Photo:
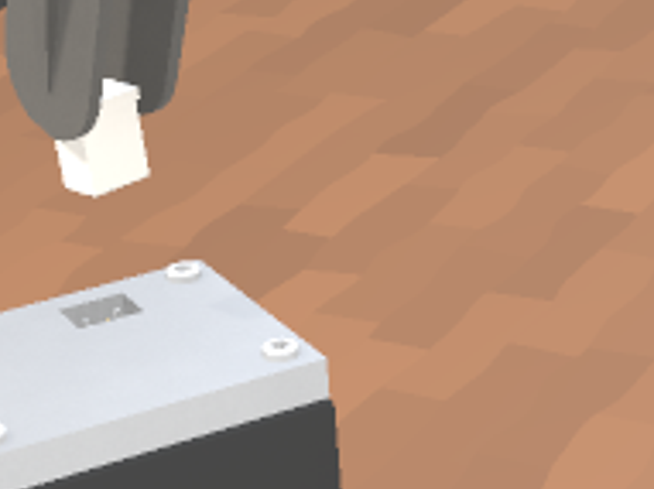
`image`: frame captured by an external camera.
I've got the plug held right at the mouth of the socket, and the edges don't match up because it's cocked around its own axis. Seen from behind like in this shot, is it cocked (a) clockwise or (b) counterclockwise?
b

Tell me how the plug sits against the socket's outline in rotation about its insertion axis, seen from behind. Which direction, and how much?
Counterclockwise, 13 degrees

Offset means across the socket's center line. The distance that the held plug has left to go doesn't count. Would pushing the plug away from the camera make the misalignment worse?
No

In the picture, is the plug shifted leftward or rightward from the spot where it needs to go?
It's shifted rightward.

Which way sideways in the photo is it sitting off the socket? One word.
right
